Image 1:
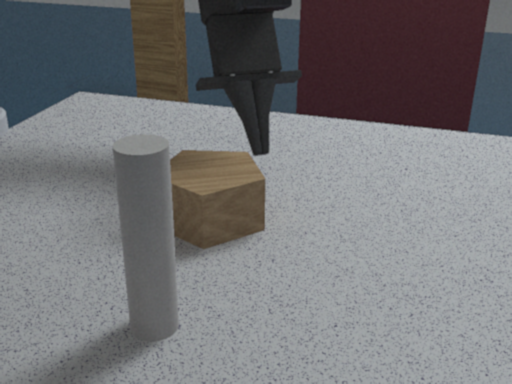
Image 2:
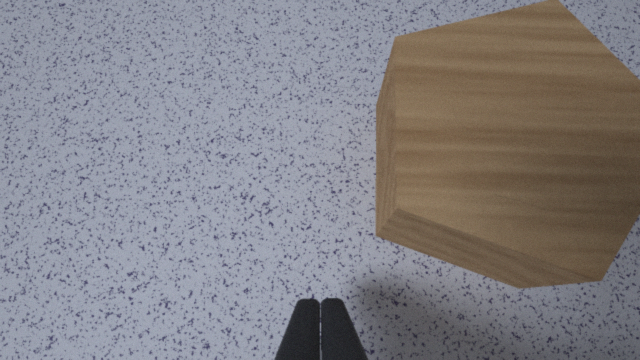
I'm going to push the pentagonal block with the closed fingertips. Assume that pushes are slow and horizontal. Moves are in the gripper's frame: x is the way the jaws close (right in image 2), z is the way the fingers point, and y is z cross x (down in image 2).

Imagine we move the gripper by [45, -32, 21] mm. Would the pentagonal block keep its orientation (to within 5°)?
Yes

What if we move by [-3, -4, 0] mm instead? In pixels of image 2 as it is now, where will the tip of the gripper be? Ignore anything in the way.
[308, 299]

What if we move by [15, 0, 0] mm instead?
[374, 311]

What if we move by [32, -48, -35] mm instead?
[513, 174]

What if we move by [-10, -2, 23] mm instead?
[289, 267]

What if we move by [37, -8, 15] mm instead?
[439, 259]
